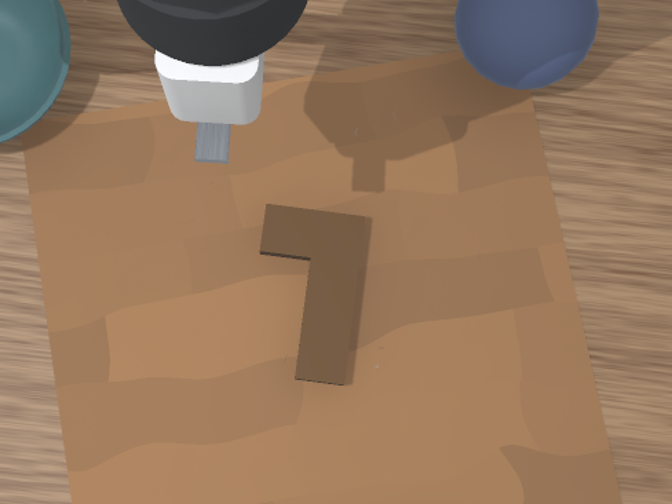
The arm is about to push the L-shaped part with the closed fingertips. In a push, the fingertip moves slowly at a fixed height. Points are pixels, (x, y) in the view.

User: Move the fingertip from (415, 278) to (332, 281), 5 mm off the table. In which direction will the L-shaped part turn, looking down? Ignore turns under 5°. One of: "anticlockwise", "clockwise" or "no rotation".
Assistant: no rotation
